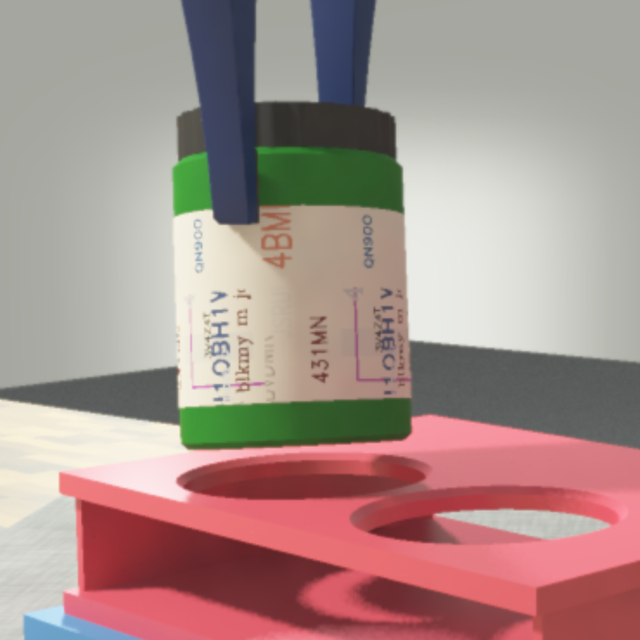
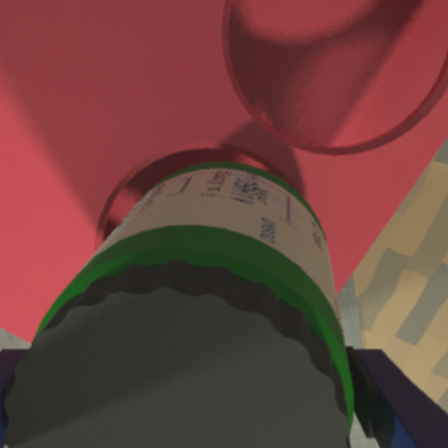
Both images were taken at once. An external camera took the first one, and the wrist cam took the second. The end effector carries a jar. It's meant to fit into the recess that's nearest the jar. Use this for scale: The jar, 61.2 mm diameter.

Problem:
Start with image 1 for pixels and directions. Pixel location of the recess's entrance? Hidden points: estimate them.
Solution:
[306, 474]

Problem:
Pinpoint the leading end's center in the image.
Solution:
[298, 445]

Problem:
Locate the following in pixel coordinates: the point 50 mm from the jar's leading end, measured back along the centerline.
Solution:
[292, 263]

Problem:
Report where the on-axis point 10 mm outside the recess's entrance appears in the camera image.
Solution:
[306, 438]

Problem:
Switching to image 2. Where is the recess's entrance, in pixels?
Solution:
[205, 254]

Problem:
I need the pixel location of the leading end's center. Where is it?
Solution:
[223, 262]

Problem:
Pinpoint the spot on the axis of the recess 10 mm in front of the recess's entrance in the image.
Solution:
[205, 263]

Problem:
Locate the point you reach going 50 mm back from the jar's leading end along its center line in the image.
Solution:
[202, 339]

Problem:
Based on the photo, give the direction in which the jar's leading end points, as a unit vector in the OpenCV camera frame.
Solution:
[0.14, -0.35, 0.93]

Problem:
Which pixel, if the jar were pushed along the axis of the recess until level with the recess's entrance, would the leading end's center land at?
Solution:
[222, 254]

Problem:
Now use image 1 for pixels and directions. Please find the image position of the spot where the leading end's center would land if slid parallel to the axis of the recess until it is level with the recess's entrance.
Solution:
[299, 477]

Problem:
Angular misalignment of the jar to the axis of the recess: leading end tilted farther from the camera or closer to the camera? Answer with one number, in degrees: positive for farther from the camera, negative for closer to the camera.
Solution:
-9

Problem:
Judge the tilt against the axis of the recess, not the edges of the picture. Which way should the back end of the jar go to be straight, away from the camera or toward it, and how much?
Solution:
Toward the camera, 9 degrees.

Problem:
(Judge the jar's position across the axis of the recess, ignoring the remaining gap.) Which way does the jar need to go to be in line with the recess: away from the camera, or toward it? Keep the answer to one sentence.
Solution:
It needs to go away from the camera.

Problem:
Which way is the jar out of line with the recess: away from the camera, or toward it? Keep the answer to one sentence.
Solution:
It is out of line toward the camera.

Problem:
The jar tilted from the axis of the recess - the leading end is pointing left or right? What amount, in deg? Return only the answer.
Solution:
Right, 1°

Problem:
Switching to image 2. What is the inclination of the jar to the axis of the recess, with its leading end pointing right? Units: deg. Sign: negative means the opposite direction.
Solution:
9

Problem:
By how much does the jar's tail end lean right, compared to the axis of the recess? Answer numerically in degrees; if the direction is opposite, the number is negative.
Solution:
-9
